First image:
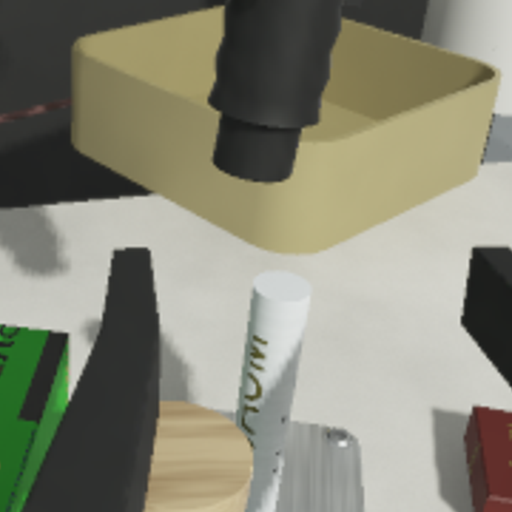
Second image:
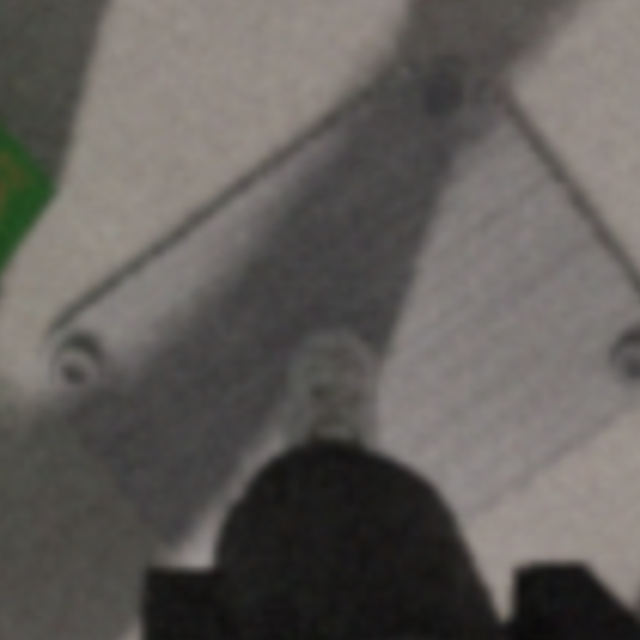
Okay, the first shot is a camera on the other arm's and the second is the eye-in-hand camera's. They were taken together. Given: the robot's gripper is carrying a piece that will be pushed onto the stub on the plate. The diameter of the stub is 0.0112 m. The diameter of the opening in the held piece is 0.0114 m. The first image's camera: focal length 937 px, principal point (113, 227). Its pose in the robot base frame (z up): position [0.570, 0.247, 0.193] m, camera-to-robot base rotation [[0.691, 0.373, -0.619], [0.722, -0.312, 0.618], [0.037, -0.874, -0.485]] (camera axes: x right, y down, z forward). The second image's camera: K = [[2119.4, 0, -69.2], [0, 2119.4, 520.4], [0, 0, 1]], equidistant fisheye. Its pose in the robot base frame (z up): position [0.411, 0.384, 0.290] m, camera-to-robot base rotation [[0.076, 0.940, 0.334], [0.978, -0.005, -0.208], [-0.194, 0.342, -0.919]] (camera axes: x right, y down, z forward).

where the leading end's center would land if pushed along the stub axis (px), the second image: (327, 446)
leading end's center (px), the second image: (323, 521)
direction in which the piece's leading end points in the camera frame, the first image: [-0.13, 0.91, 0.40]

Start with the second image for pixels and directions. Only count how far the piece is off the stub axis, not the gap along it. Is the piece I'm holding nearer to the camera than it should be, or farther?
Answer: It's nearer than it should be.

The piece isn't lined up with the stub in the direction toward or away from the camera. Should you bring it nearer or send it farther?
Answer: Farther
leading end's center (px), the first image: (251, 168)
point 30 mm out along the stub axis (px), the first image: (303, 143)
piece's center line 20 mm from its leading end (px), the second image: (350, 609)
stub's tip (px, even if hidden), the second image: (324, 552)
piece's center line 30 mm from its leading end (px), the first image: (283, 10)
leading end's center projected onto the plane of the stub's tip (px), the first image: (240, 262)

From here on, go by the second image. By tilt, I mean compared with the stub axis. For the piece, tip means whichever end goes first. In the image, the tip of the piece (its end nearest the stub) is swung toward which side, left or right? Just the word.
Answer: left
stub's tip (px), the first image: (282, 286)

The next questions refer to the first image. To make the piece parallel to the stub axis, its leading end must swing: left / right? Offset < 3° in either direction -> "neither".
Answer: right

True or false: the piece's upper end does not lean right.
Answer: false
